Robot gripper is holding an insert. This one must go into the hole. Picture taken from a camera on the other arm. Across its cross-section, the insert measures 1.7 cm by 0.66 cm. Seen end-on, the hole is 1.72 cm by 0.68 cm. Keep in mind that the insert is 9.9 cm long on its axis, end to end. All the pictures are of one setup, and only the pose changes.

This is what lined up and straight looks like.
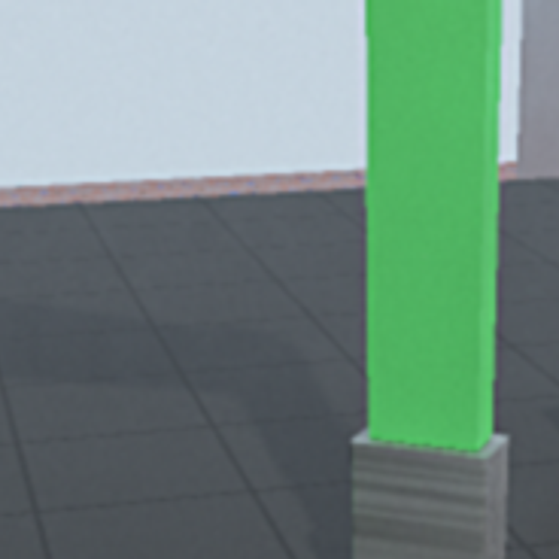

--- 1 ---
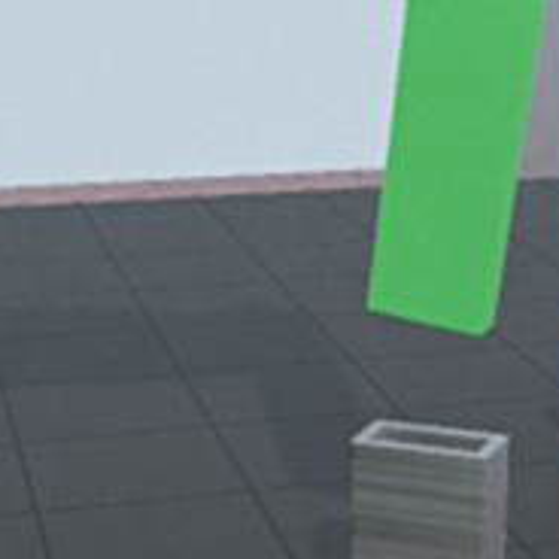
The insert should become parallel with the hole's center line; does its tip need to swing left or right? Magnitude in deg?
Right, 8°
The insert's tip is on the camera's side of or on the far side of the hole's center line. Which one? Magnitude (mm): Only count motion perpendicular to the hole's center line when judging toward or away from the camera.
0 mm
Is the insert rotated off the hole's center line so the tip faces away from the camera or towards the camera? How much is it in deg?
Away, 2°
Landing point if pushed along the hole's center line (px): [429, 439]

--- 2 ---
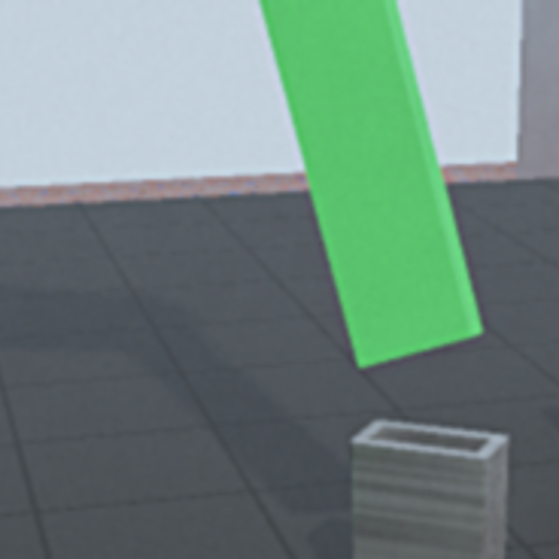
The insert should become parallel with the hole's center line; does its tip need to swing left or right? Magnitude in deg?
Left, 16°
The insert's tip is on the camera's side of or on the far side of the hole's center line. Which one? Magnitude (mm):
Camera's side, 4 mm
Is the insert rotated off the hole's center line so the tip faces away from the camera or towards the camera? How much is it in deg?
Towards, 15°
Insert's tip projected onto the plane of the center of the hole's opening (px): [420, 448]

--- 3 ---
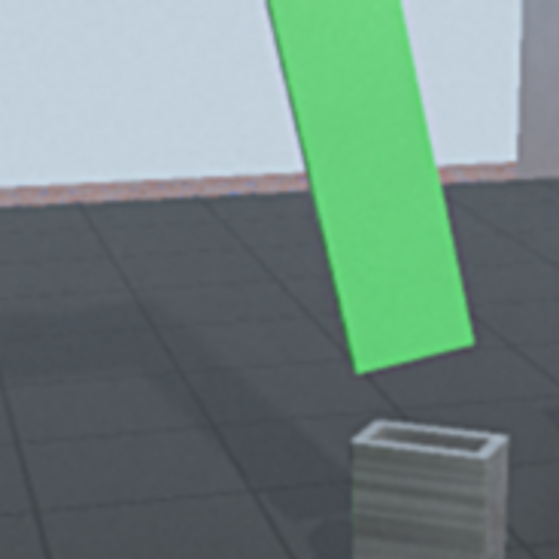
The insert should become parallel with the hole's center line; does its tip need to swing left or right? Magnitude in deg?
Left, 13°
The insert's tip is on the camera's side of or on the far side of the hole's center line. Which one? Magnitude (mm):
Camera's side, 4 mm
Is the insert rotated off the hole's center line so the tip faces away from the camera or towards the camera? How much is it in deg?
Towards, 7°
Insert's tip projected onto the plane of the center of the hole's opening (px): [411, 447]

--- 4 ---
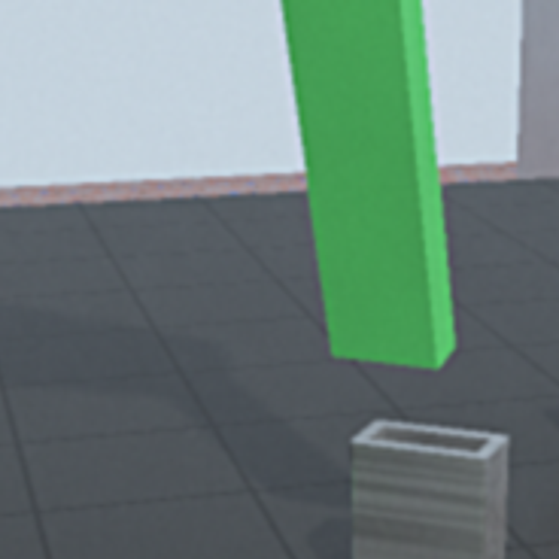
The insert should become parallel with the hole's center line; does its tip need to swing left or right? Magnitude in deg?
Left, 6°
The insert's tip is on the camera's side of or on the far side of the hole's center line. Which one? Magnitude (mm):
Far side, 5 mm
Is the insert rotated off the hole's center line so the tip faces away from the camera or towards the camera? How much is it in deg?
Away, 13°
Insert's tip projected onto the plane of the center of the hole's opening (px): [393, 429]

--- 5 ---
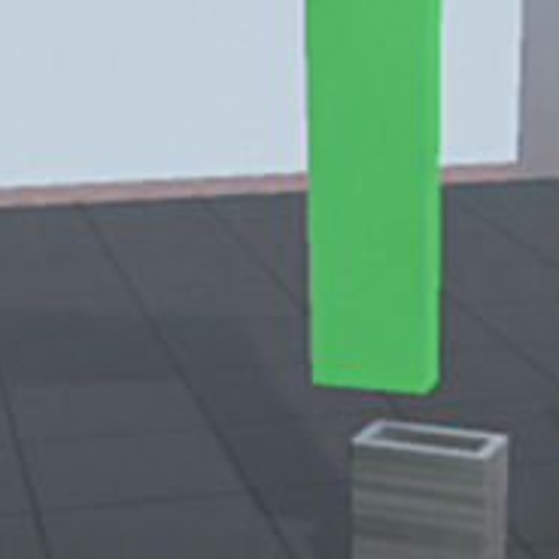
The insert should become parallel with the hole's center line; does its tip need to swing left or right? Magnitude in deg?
0°
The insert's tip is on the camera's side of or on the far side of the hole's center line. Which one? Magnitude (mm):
0 mm
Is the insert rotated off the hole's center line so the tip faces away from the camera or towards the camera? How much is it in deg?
0°
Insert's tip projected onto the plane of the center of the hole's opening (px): [375, 439]

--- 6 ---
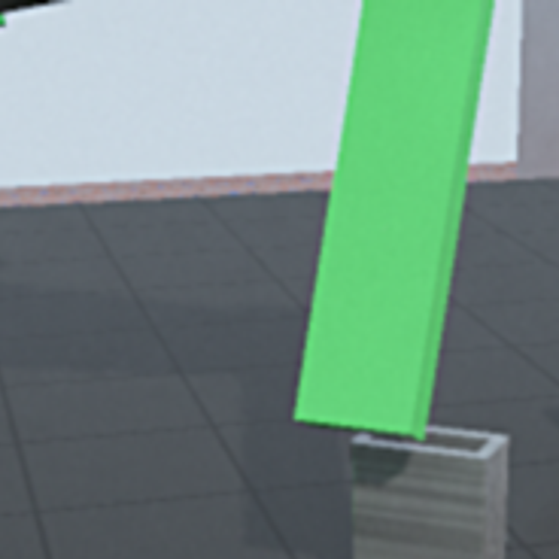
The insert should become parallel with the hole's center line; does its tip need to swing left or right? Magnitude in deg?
Right, 9°
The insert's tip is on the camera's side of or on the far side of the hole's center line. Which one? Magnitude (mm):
Camera's side, 13 mm
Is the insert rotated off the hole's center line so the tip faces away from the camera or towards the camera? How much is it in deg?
Towards, 25°
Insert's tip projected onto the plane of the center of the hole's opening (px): [359, 469]
